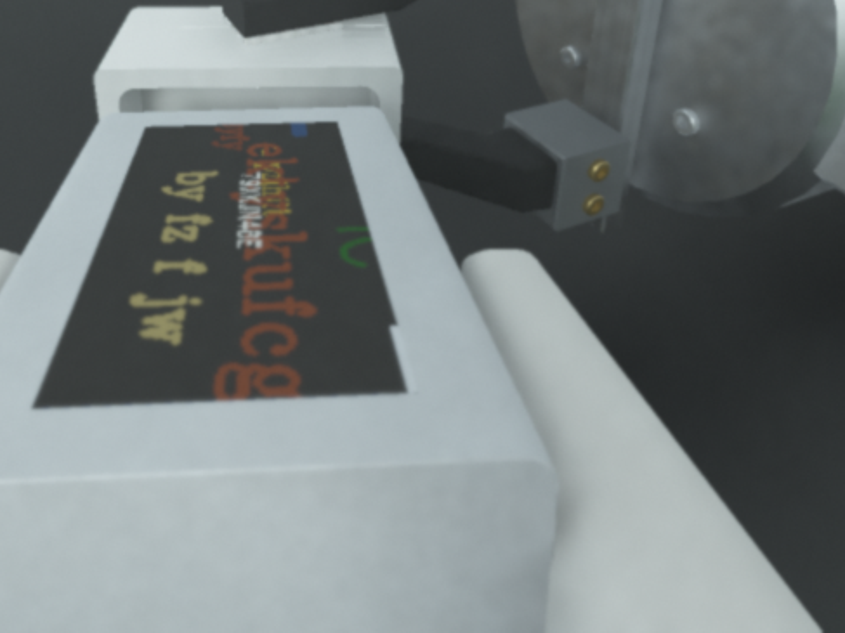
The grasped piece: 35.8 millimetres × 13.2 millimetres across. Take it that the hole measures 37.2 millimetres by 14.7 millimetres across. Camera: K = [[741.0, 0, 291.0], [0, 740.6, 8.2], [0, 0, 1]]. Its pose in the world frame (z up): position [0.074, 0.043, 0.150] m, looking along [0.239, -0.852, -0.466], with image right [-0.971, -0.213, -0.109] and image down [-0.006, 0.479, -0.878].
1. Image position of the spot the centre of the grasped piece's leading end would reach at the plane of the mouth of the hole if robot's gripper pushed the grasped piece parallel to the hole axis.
(250, 107)
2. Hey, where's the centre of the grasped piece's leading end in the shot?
(244, 159)
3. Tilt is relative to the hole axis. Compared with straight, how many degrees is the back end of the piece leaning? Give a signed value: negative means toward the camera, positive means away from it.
-10°
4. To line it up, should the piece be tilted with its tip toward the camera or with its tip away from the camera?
Tilt it 10° with its tip toward the camera.
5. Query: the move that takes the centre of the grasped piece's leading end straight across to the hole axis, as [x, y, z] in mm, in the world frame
[0.5, 0.6, -4.1]
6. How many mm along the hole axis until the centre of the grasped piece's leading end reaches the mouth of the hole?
13.3 mm
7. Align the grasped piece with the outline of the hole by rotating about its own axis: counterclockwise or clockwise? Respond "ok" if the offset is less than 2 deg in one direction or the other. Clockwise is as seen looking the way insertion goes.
ok
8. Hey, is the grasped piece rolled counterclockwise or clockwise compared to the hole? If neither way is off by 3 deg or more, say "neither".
neither
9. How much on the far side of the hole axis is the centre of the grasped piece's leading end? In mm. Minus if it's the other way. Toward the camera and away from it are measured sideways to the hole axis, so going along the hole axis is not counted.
-4.1
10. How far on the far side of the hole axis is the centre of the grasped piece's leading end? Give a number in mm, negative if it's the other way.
-4.1
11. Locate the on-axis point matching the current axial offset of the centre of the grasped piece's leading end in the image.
(243, 186)
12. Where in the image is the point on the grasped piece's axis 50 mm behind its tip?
(229, 498)
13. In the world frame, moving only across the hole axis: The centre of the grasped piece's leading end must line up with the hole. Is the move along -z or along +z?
-z
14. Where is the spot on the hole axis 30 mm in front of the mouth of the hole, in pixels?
(232, 279)
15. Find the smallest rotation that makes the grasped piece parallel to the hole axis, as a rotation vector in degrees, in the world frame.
[-9, -1, -4]
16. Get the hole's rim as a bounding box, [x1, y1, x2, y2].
[116, 86, 380, 176]
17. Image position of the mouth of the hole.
(250, 132)
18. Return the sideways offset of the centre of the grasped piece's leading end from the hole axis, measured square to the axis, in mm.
4.1 mm
